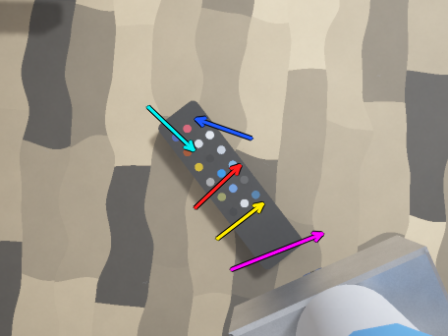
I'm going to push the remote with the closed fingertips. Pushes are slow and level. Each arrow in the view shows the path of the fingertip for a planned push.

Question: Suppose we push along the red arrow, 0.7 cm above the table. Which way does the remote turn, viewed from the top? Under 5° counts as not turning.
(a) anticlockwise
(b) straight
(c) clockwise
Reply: c
